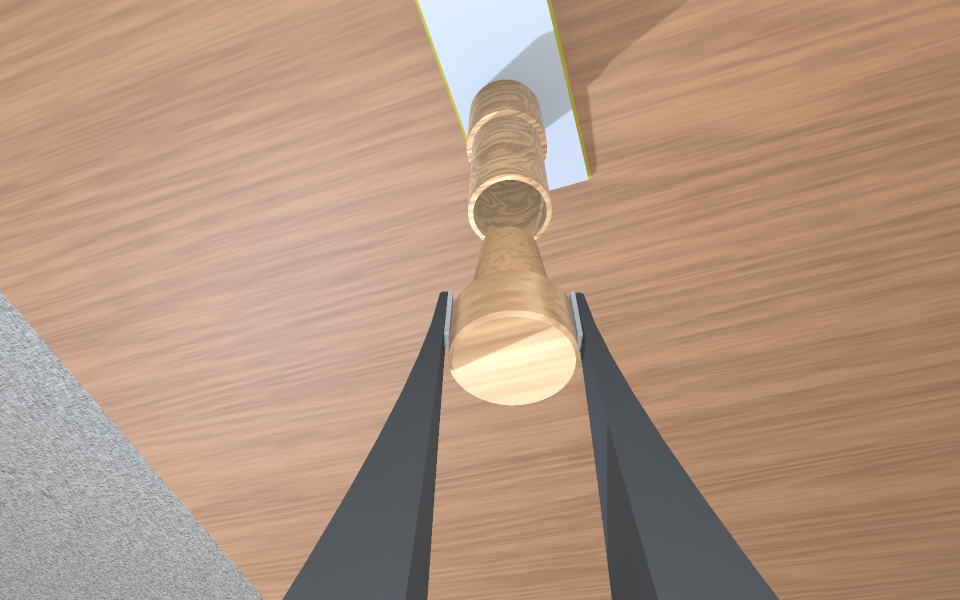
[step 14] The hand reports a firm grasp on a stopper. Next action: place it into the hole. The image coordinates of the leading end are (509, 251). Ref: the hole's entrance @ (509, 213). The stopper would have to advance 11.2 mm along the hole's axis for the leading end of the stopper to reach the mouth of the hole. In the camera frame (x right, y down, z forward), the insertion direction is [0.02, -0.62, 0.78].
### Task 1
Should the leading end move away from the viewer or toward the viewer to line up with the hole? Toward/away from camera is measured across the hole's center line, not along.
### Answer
toward
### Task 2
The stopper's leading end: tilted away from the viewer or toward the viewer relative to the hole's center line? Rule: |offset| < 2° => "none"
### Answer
none
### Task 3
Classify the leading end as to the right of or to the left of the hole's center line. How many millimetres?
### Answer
0.8 mm left
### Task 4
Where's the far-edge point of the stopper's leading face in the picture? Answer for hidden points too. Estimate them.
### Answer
(510, 274)
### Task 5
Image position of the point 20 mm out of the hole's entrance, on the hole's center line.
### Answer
(511, 250)
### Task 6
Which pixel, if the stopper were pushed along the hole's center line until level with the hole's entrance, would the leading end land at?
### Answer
(508, 230)
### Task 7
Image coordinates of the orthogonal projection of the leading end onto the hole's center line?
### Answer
(510, 233)
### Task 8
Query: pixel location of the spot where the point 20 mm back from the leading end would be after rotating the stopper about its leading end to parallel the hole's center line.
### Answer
(510, 293)
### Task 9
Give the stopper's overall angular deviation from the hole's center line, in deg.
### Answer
0
